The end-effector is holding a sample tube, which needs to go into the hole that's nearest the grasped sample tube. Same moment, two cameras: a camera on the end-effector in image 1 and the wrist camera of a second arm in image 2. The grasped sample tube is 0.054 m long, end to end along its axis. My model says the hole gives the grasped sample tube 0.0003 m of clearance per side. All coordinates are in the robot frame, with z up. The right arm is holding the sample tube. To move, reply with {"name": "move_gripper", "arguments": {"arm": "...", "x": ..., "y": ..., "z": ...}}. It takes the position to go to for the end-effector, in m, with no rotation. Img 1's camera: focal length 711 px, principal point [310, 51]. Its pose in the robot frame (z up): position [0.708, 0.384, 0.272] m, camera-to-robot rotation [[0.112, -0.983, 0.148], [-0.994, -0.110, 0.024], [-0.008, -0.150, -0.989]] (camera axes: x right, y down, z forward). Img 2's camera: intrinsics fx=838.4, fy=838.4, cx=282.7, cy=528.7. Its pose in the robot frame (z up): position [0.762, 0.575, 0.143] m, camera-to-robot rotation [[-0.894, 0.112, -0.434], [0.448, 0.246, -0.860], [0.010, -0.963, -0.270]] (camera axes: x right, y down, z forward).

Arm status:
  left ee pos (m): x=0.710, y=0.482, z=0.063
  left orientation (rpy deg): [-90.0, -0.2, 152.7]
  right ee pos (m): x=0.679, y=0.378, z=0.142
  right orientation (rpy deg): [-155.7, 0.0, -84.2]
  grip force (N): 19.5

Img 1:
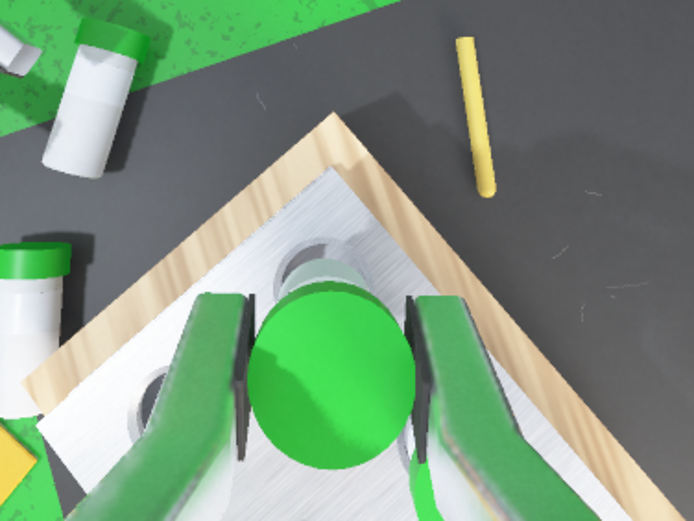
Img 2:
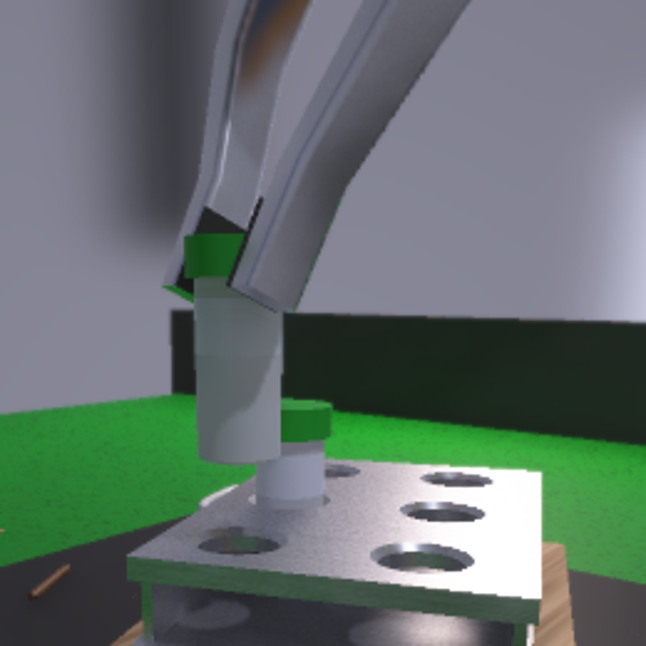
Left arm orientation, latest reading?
[-90.0, -0.2, 152.7]
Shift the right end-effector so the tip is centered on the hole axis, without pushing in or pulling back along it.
{"name": "move_gripper", "arguments": {"arm": "right", "x": 0.679, "y": 0.378, "z": 0.142}}
